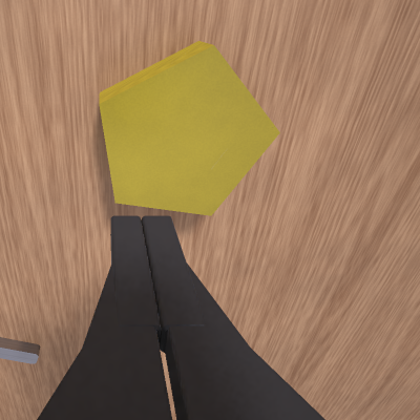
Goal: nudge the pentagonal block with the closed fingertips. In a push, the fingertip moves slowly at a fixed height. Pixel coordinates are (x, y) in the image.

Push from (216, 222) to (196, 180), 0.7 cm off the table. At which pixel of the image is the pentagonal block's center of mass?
(177, 138)

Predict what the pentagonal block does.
It slides along with almost no turn.
